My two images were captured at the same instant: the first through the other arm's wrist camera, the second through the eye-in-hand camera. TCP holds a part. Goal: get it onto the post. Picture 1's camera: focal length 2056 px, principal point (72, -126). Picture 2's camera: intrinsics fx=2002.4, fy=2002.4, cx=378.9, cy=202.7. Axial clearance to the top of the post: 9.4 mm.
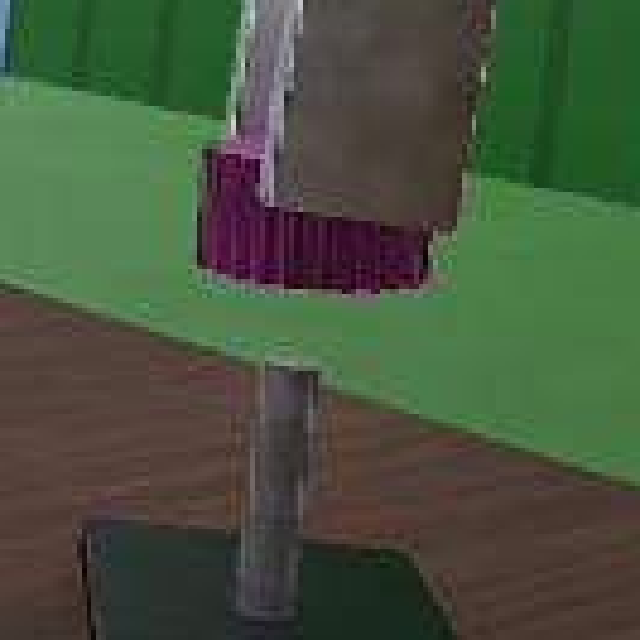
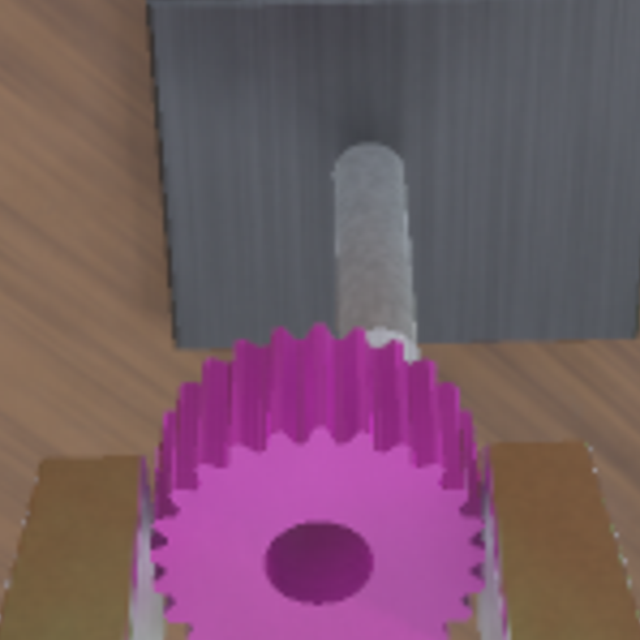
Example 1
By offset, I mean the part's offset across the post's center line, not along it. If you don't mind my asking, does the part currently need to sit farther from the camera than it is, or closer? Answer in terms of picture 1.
farther
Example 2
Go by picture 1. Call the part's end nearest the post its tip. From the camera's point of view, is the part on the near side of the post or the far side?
The near side.
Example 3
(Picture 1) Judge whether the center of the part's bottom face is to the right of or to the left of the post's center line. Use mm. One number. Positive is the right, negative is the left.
0.8
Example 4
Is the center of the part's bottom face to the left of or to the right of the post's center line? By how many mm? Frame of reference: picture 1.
right, 0.8 mm
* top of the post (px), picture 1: (292, 360)
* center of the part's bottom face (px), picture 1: (311, 269)
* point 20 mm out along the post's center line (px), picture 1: (317, 146)
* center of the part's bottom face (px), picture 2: (317, 454)
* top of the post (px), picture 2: (378, 360)
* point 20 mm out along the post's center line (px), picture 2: (389, 568)
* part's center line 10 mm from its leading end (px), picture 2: (318, 556)
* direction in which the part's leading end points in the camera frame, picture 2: [-0.03, -0.53, 0.85]
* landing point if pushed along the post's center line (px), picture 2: (316, 362)
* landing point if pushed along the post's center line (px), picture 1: (299, 372)
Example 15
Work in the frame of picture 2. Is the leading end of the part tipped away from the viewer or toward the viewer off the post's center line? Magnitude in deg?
away, 3.8°
